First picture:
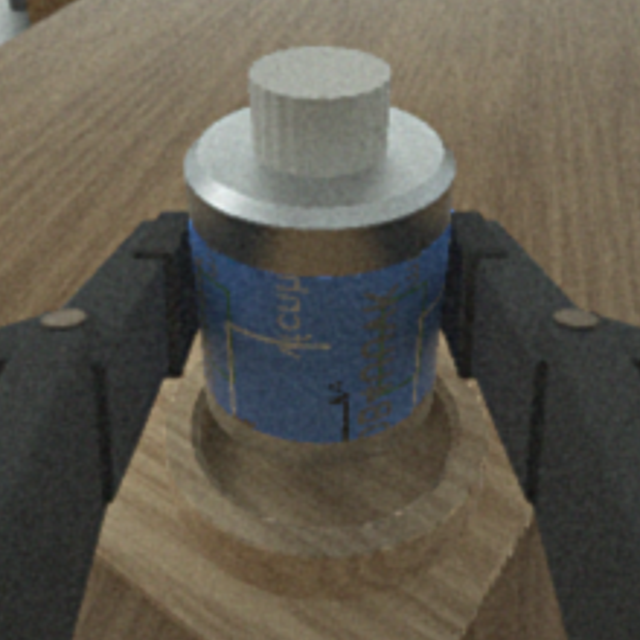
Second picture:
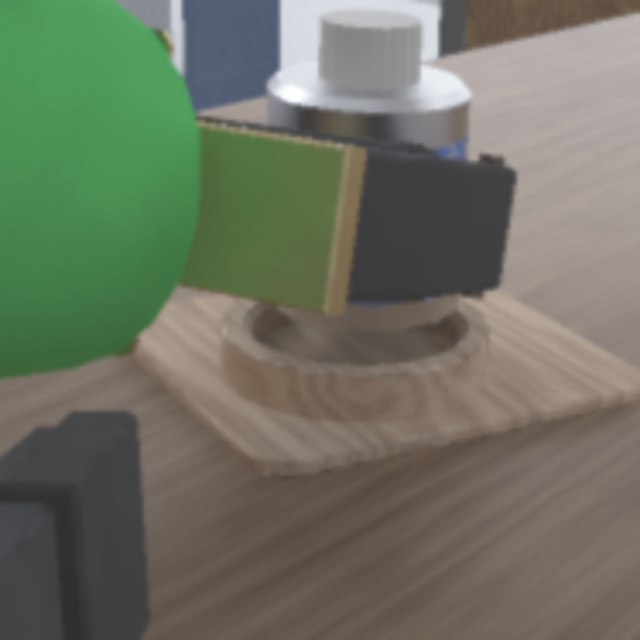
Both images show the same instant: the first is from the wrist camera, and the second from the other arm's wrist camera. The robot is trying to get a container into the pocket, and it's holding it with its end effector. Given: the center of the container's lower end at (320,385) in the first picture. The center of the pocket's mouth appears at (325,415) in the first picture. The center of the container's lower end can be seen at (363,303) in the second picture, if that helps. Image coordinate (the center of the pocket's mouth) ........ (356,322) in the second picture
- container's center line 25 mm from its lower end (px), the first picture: (320,273)
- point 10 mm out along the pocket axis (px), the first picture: (325,373)
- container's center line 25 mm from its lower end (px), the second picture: (366,191)
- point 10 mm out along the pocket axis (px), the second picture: (357,277)
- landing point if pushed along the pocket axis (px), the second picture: (363,313)
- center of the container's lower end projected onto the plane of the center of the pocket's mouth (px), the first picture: (320,394)
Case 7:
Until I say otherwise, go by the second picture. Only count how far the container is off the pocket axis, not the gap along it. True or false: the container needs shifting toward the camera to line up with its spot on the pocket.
True
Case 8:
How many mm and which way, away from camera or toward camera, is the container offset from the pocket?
5.2 mm away from the camera.
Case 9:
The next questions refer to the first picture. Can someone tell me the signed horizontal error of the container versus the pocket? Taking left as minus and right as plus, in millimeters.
-1.0 mm
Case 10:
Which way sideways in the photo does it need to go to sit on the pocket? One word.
right
